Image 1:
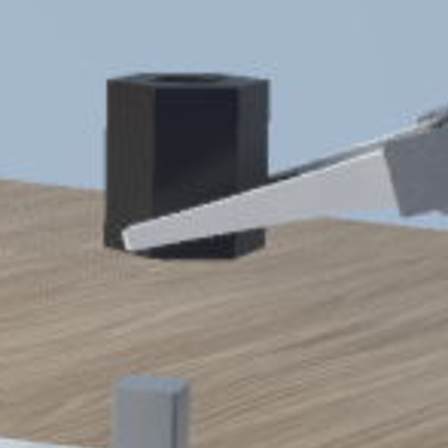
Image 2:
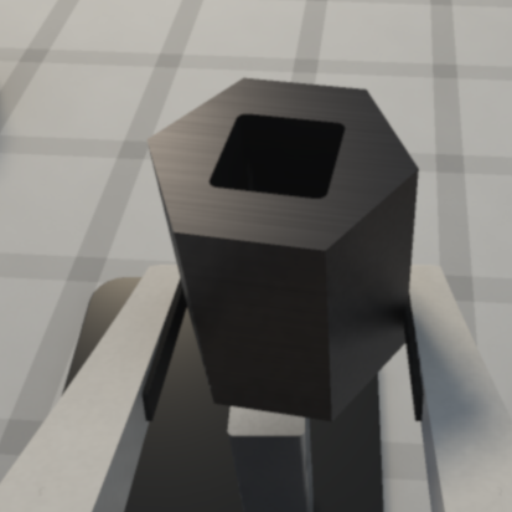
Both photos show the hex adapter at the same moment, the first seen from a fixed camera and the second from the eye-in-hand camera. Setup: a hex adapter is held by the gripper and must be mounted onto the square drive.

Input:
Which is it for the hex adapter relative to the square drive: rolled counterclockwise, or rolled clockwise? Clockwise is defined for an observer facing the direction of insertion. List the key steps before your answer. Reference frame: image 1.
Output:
Across its lower end, its midline runs from [121, 241] to [250, 254]
Matched to the square drive, that would run from [116, 243] to [254, 252]
So it's rolled about 10° clockwise
Answer: Clockwise

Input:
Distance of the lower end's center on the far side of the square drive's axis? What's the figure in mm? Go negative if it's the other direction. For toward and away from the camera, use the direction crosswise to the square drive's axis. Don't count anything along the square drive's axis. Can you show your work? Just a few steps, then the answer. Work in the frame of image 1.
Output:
Image 1: lower end at [184, 247], square drive at [152, 383]
Image 2: lower end at [295, 329], square drive at [268, 401]
Let g be the gap along the axis, d the offset away from image 1's camera, and s the offset to the right in image 1
s ≈ 5.6 mm
In image 1 it looks 26.5 mm out along the axis: 0.97 g + 0.22 d = 26.5
In image 2 it looks 4.9 mm across the axis (right is positive): 1.0 d + 0.06 s = 4.9
Solving: g = 26.3 mm, d = 4.6 mm
Answer: 4.6

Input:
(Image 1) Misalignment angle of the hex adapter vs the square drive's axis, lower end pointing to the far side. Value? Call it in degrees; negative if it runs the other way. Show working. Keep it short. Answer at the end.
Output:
If it were straight, the hex adapter would be seen about 81° from end-on
It's seen about 80° from end-on
Its top leans 81 - 80 = 1° to the near side, so its lower end points to the far side
Answer: 1

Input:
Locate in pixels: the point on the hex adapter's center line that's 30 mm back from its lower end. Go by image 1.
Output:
[188, 93]

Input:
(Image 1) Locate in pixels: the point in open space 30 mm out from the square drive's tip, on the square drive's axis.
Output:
[155, 230]

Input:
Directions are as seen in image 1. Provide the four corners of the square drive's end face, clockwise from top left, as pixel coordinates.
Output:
[111, 387], [128, 373], [191, 379], [176, 393]

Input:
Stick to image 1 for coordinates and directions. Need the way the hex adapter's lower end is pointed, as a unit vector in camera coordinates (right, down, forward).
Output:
[0.00, 0.99, 0.15]

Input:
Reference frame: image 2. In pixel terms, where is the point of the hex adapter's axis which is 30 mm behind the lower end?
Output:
[281, 171]

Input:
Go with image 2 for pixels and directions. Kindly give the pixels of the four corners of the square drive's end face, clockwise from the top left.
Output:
[234, 369], [306, 369], [304, 435], [227, 435]

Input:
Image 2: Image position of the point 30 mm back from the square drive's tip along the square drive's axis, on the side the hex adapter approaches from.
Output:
[254, 288]

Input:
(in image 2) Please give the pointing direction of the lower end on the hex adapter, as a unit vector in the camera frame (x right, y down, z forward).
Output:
[0.01, 0.71, 0.70]

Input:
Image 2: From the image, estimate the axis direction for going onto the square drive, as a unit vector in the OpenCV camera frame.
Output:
[0.00, 0.71, 0.70]

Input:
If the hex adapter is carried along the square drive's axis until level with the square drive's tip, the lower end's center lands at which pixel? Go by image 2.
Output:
[301, 424]

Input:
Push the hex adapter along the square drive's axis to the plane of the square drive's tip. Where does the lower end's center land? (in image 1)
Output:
[181, 379]
